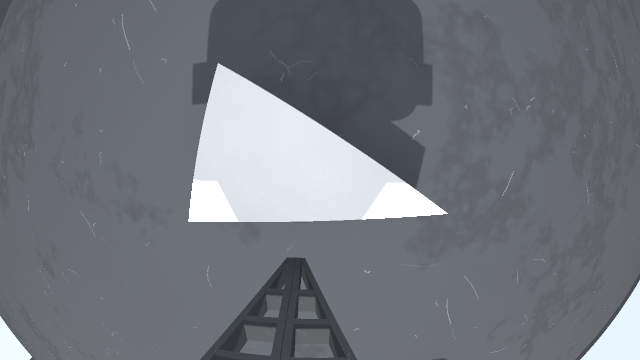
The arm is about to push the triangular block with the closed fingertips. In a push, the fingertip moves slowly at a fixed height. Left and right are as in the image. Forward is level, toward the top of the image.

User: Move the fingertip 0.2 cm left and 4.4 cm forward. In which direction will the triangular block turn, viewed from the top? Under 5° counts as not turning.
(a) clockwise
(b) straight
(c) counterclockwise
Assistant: b
